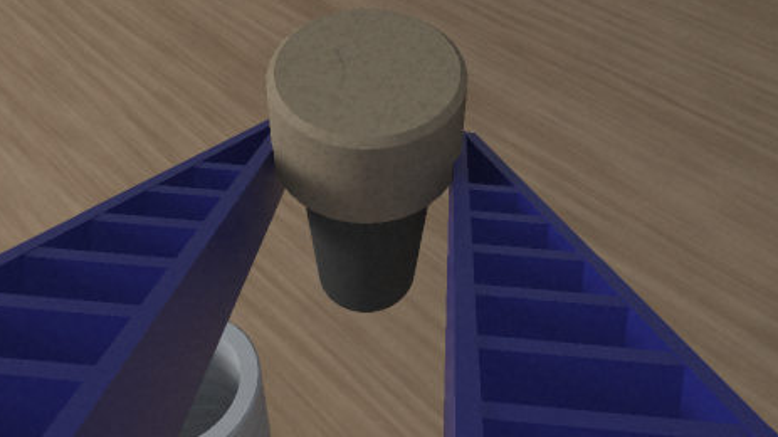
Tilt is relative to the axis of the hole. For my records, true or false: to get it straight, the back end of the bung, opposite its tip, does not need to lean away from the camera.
False
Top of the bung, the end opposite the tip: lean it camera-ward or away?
Away
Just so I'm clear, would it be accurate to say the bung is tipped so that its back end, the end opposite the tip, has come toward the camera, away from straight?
Yes
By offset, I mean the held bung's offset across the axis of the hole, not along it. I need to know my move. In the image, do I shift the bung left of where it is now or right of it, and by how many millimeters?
Left of it, 31.0 mm
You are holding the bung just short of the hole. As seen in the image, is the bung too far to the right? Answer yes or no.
Yes
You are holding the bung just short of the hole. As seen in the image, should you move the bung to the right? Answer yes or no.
No
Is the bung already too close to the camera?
No
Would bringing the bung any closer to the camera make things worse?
No
